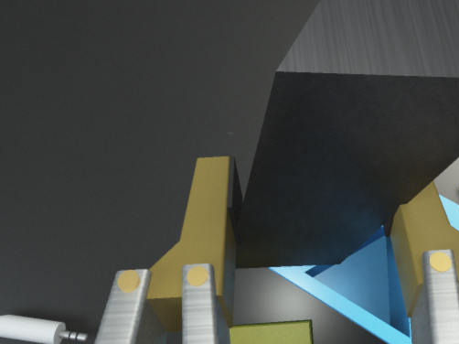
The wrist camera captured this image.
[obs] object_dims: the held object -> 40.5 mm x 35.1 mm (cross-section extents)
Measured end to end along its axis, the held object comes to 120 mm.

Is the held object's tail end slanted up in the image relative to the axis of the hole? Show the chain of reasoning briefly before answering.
Leading end at (281, 234)
50 mm back along its center line: (309, 182)
If it were straight, that would be at (267, 207)
The difference has a component of 25.8 px up in the image
At about 3.64 px/mm, that's 25.8 / 3.64 = 7.1 mm
Its tail end leans asin(7.1 / 50) = 8° that way, so its leading end points down in the image
Answer: yes
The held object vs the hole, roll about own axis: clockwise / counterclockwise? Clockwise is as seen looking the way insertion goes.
counterclockwise
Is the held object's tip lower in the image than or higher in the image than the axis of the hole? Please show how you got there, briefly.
Leading end at (281, 234), hole at (372, 273)
Gap along the axis ≈ 12.4 mm
Pushed straight in, it lands at (284, 238)
Its miss has a component of 35.3 px up in the image
Scale that way ≈ 2.71 px/mm
Offset = 35.3 / 2.71 = 13.0 mm
Answer: higher
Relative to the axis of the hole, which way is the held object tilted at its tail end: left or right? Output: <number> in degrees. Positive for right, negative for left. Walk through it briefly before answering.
Leading end at (281, 234)
50 mm back along its center line: (309, 182)
If it were straight, that would be at (267, 207)
The difference has a component of 42.0 px right
At about 3.68 px/mm, that's 42.0 / 3.68 = 11.4 mm
Its tail end leans asin(11.4 / 50) = 13° that way, so its leading end points left
Answer: 13
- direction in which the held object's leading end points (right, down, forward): [-0.17, 0.47, 0.86]
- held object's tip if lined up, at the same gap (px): (375, 271)
